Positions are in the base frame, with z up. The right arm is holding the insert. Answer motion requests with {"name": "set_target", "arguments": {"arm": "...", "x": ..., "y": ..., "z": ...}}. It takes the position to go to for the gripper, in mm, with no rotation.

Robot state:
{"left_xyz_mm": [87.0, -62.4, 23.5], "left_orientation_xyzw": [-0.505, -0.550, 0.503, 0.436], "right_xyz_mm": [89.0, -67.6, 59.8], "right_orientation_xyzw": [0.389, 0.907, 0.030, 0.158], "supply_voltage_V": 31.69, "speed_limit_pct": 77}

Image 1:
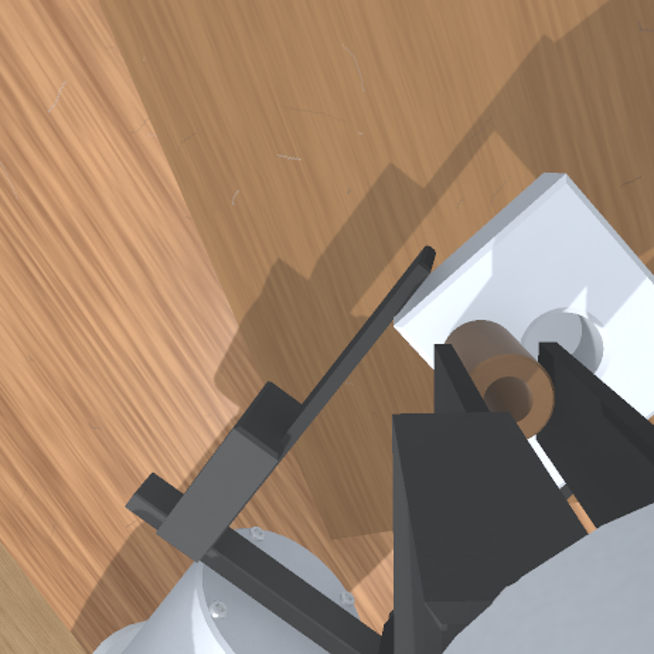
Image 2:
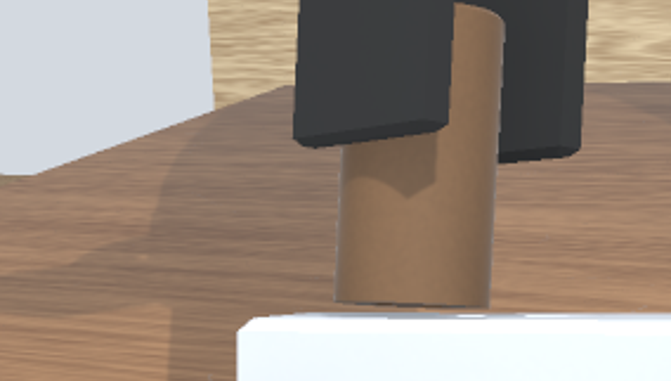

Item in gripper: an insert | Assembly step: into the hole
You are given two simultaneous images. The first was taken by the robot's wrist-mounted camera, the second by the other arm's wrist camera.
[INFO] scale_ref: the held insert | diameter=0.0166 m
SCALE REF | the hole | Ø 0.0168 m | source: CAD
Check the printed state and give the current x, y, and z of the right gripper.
[89.0, -67.6, 59.8]
